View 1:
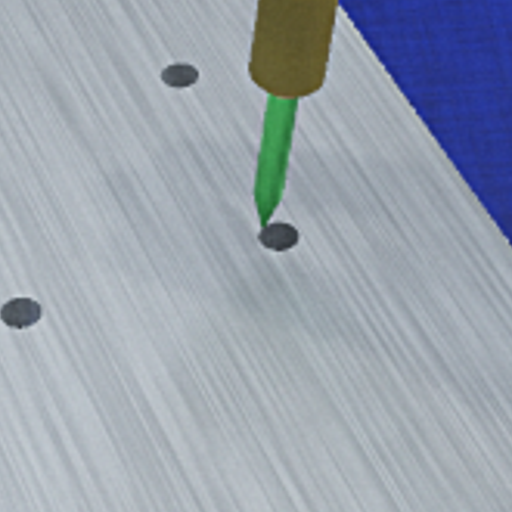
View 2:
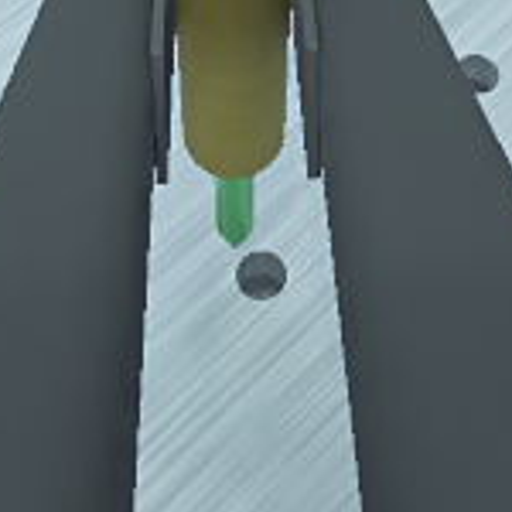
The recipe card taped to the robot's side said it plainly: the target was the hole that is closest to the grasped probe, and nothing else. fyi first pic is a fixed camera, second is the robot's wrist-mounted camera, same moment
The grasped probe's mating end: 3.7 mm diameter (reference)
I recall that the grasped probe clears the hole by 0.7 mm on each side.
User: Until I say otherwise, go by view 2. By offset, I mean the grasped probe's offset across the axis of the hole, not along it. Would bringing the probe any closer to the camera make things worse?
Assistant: No

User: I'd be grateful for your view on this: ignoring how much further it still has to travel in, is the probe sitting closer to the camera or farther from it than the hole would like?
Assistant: farther

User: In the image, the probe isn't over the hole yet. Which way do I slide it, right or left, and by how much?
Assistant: Right, 2.5 mm

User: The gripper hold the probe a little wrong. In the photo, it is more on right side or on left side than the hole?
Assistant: Left side

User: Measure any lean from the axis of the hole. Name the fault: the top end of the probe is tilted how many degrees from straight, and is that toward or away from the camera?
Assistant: 7 degrees toward the camera

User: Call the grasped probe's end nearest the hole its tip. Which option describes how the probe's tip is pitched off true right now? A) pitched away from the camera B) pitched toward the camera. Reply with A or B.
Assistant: A

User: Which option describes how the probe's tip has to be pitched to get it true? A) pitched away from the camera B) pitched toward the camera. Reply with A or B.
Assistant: B
